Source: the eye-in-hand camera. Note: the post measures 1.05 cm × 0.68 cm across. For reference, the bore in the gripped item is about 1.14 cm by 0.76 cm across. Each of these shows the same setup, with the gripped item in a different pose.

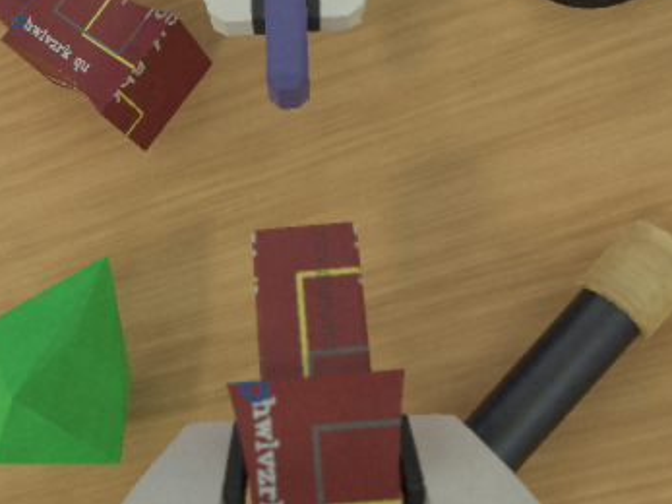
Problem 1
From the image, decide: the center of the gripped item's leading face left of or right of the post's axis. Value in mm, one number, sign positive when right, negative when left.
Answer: 2

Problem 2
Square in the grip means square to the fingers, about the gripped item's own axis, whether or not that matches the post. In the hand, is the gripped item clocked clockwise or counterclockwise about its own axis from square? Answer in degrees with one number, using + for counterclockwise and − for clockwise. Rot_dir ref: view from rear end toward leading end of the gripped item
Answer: 1

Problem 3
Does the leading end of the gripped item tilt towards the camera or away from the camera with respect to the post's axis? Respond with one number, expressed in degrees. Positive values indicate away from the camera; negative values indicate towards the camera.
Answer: 6

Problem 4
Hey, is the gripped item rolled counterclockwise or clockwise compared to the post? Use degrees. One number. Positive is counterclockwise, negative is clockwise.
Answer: 1

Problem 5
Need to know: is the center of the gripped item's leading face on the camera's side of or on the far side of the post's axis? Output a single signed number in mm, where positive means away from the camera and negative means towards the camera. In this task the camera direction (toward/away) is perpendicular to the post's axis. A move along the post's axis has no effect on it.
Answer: -4

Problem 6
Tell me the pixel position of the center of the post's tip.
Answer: (289, 99)

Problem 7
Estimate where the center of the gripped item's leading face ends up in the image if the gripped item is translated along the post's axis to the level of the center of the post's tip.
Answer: (299, 87)

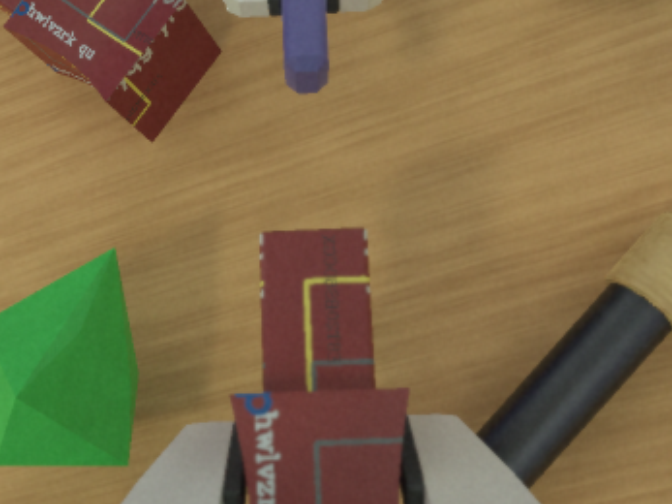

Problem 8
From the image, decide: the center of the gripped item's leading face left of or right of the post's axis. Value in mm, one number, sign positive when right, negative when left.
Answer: 0

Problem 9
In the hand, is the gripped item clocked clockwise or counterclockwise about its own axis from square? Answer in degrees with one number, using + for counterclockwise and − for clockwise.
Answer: 0

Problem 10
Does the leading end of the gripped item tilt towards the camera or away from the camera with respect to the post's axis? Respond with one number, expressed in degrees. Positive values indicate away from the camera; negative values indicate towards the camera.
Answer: 0

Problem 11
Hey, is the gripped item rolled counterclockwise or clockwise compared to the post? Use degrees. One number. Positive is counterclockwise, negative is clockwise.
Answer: 0

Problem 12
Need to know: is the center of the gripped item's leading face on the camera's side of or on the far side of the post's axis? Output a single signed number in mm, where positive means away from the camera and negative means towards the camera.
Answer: 0

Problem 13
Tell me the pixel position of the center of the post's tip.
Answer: (307, 82)

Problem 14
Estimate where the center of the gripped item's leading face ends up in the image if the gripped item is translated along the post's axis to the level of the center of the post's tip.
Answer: (307, 82)

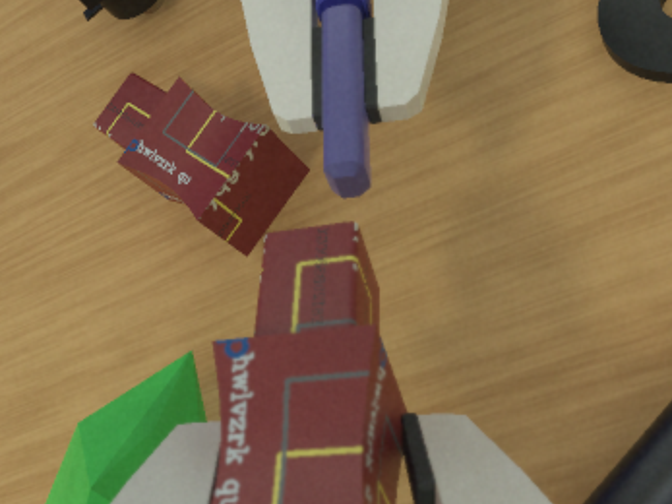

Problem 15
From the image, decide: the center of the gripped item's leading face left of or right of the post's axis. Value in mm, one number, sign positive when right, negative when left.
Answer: -4

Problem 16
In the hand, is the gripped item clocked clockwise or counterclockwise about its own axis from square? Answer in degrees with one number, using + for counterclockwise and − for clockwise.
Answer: 13

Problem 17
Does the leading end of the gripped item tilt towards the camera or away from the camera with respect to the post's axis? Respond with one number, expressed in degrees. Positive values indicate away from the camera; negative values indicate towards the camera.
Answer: 15

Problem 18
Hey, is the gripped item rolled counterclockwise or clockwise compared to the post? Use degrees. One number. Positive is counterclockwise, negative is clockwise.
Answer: 2

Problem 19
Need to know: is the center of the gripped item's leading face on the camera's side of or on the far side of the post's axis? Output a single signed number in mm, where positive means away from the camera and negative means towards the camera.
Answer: 2

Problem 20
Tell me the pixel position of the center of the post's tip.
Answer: (347, 187)

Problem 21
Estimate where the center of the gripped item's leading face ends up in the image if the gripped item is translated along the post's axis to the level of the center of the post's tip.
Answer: (323, 192)

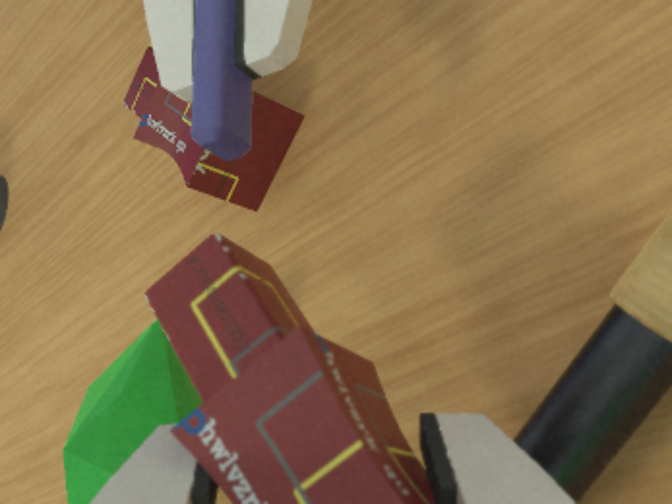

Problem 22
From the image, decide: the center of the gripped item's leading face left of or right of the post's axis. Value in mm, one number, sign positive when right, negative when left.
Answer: -1

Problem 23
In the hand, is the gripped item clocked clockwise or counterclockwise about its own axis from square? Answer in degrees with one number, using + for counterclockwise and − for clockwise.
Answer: 26

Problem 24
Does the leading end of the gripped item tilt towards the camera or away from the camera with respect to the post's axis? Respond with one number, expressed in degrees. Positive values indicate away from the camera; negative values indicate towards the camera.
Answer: 18

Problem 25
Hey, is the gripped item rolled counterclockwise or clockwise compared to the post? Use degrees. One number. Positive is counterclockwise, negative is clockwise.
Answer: -8

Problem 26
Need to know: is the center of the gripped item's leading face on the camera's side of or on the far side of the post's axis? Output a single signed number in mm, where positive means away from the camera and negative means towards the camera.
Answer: -2

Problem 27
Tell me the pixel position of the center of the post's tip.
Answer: (221, 151)

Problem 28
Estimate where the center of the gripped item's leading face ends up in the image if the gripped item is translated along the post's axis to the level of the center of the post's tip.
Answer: (213, 146)

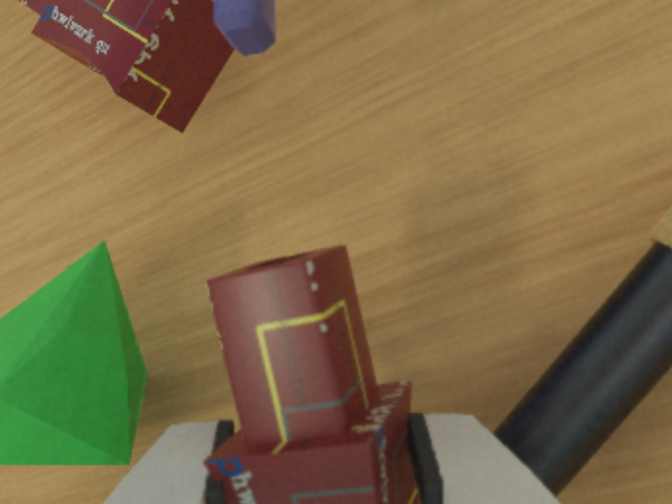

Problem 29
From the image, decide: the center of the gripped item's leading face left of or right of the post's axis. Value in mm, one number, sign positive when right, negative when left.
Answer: 4

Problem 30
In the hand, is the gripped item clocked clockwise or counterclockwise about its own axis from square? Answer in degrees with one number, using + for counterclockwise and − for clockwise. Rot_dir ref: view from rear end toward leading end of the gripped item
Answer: 18

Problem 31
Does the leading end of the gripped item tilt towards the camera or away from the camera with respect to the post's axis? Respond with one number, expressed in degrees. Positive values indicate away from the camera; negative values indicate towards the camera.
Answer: -18

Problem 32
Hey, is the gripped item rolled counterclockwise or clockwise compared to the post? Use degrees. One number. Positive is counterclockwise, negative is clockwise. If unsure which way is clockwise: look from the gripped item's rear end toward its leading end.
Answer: 5

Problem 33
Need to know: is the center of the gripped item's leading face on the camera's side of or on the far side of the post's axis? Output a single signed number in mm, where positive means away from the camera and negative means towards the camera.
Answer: 4

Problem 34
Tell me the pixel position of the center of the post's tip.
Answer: (246, 41)

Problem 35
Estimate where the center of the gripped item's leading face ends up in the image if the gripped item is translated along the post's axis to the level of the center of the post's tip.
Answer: (273, 57)
